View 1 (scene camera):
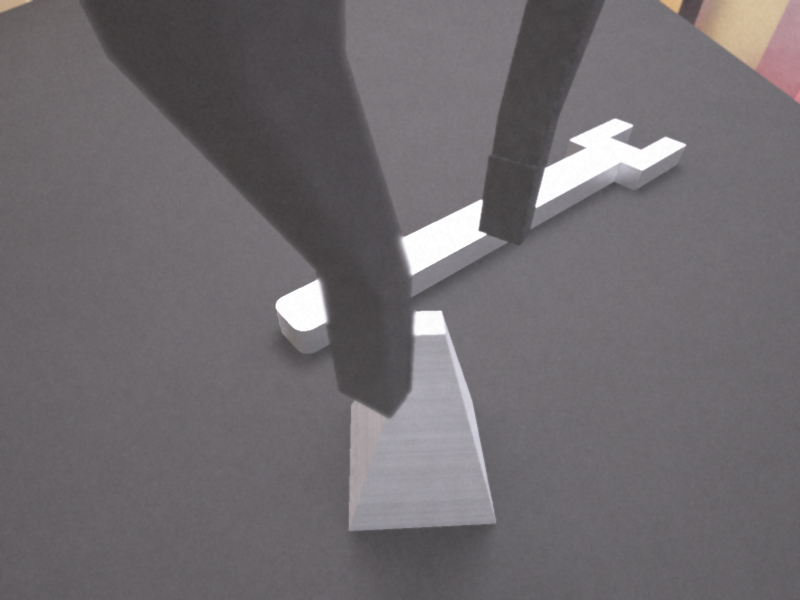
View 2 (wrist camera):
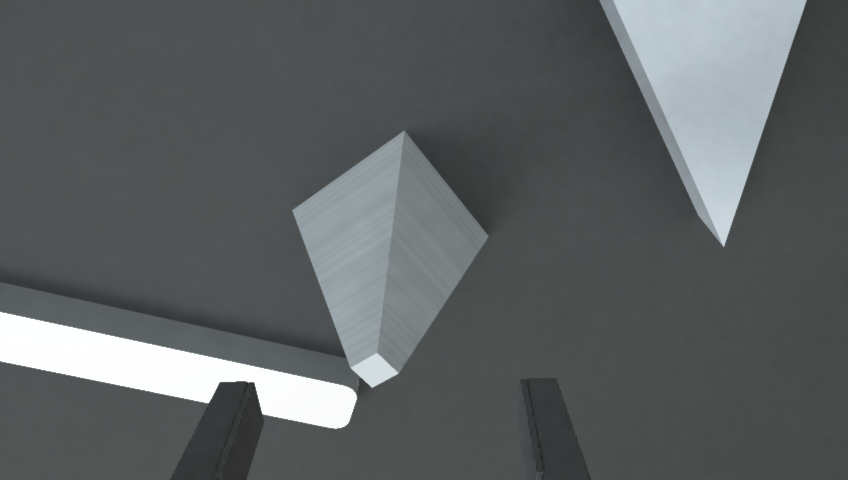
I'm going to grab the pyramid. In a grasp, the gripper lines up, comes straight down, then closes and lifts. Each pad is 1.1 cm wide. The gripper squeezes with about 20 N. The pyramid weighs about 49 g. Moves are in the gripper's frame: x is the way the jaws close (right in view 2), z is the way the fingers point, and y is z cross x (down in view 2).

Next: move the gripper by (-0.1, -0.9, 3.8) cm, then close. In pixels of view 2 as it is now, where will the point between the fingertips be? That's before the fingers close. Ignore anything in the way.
(390, 254)

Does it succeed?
No

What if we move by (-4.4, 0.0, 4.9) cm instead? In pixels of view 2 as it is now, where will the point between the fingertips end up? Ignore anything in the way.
(238, 264)

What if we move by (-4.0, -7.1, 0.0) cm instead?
(57, 31)
